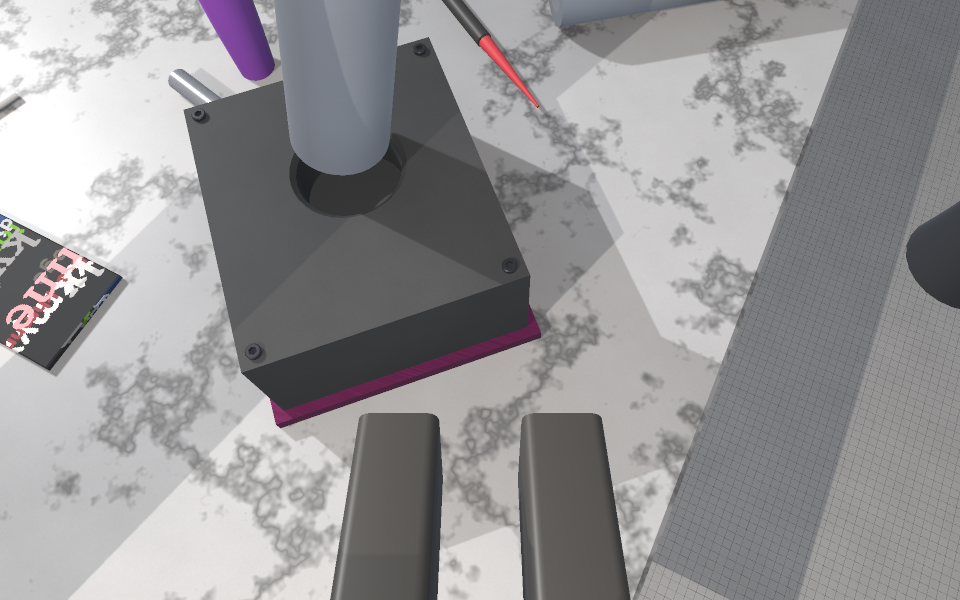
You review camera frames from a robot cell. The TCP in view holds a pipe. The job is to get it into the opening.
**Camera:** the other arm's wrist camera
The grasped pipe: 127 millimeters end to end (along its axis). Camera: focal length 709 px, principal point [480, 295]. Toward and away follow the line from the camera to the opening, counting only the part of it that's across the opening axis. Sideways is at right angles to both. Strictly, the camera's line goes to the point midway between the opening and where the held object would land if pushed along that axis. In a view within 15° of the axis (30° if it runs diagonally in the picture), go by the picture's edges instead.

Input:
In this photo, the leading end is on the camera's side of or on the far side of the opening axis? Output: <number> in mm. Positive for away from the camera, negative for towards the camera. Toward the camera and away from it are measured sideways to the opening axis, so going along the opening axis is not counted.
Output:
+5.8
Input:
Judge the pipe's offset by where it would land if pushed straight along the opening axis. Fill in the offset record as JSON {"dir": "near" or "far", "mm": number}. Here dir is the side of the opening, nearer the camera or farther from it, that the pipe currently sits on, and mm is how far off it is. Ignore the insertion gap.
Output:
{"dir": "far", "mm": 5.8}
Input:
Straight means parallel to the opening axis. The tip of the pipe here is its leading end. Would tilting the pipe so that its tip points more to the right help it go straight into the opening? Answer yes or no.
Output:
yes
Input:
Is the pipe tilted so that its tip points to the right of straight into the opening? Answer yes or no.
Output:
no
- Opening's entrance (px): [347, 166]
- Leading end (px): [340, 134]
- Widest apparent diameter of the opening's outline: 108 px
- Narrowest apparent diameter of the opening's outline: 88 px
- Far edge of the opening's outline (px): [333, 126]
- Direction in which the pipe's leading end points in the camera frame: [-0.16, 0.44, 0.88]
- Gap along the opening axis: 11.4 mm
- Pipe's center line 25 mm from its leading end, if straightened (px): [323, 87]
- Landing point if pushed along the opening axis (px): [347, 153]
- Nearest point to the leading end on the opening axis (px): [341, 148]
